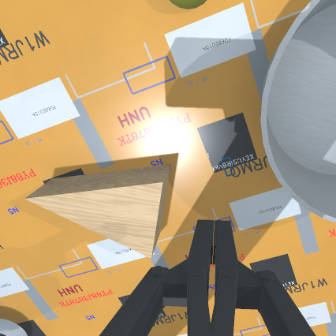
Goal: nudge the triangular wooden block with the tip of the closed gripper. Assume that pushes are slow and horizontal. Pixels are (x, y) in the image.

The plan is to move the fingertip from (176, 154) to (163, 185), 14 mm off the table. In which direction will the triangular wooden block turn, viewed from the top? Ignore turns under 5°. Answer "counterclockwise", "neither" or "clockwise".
clockwise
